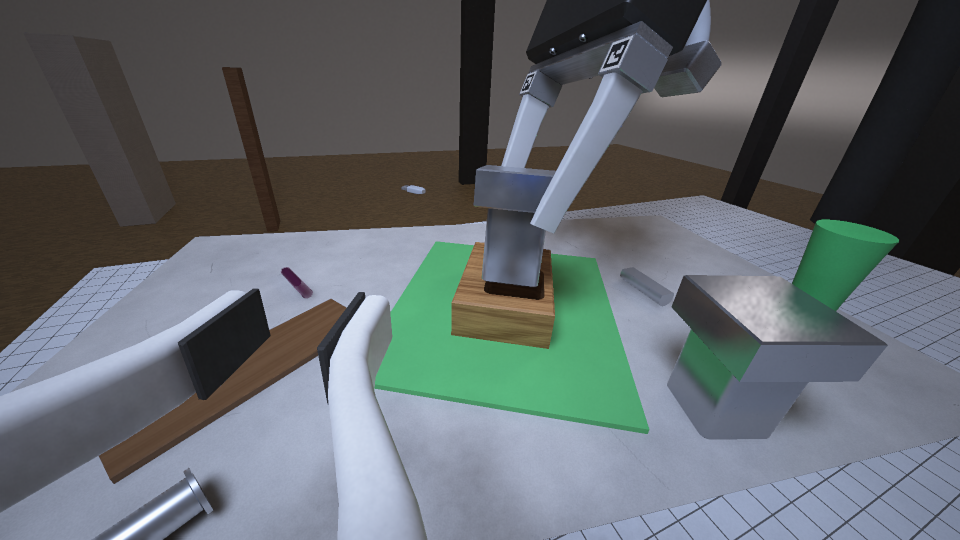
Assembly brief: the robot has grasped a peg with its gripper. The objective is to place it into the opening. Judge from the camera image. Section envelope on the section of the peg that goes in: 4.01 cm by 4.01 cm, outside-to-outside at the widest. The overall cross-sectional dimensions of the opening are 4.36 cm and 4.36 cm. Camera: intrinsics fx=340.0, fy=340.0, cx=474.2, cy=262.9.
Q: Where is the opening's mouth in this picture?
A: [515, 281]
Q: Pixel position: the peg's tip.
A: [510, 274]
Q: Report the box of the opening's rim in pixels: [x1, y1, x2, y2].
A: [482, 264, 544, 300]
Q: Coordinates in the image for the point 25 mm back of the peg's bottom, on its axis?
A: [514, 242]
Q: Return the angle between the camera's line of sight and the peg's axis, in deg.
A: 69.7
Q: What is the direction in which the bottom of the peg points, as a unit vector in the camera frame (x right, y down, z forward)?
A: [-0.08, 0.94, 0.33]
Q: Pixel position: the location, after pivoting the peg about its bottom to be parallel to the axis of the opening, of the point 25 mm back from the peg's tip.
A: [513, 244]
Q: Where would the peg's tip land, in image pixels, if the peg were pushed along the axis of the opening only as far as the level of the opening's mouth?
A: [509, 280]
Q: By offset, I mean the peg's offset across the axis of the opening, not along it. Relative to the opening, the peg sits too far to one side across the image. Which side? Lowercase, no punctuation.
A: left
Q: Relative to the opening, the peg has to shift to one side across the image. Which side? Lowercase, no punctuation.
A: right
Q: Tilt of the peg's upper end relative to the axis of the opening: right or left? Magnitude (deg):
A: 0.8 degrees right
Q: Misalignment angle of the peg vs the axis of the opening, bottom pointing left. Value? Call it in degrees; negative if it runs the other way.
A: 0.8
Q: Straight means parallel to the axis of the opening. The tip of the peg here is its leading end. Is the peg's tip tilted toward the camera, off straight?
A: Yes.
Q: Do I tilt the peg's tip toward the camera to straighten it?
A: No.
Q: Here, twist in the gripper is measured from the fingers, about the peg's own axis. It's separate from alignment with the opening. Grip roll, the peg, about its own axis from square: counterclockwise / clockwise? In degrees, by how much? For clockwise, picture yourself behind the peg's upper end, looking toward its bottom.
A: 25.9 degrees clockwise
